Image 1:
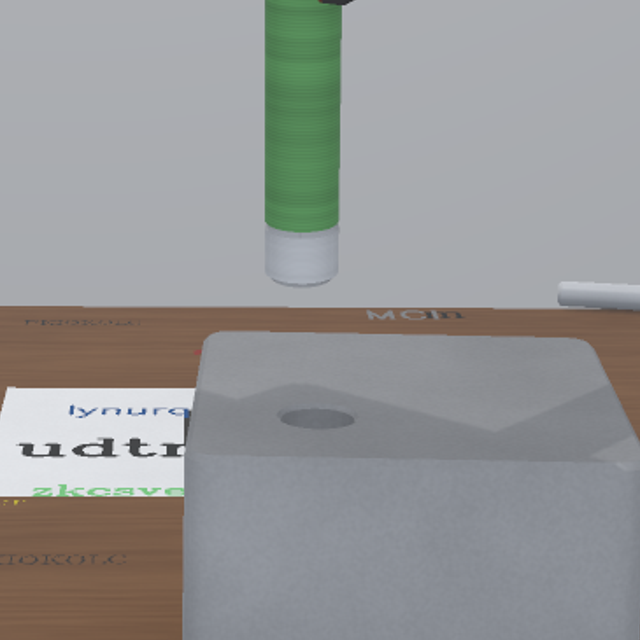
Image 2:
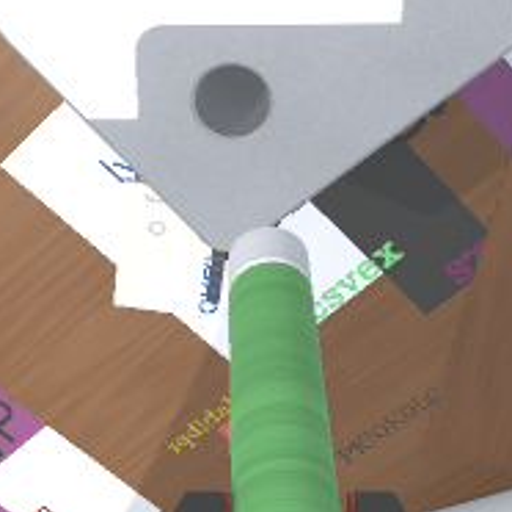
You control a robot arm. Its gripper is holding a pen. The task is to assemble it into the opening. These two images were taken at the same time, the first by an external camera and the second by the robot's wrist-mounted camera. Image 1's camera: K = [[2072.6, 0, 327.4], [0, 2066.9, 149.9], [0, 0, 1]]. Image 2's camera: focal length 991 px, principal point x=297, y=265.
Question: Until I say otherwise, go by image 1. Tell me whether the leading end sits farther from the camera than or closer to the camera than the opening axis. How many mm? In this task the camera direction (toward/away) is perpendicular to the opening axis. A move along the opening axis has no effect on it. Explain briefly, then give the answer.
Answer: Image 1: leading end at x=301, y=276, opening at x=317, y=416
Image 2: leading end at x=268, y=256, opening at x=232, y=103
Let g be the gap along the axis, d the offset away from image 1's camera, and s the offset to the right in image 1
s ≈ -3.0 mm
In image 1 it looks 20.4 mm out along the axis: 0.95 g + 0.31 d = 20.4
In image 2 it looks 8.0 mm across the axis (right is positive): -0.76 d + 0.65 s = 8.0
Solving: g = 25.7 mm, d = -13.1 mm
Answer: closer, 13.1 mm
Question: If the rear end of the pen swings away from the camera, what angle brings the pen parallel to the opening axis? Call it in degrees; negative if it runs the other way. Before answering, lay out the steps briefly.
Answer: Leading end at x=301, y=276
30 mm back along its center line: x=302, y=81
If it were straight, that would be at x=305, y=76
The difference has a component of 3.7 px closer to the camera
At about 1.05 px/mm, that's 3.7 / 1.05 = 3.5 mm
Its rear end leans asin(3.5 / 30) = 7° that way, so its leading end points farther from the camera
Answer: 7
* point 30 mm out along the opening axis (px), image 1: x=322, y=229
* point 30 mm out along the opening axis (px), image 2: x=218, y=189
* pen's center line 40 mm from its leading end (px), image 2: x=283, y=479
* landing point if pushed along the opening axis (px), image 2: x=272, y=176
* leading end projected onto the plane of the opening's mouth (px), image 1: x=297, y=442
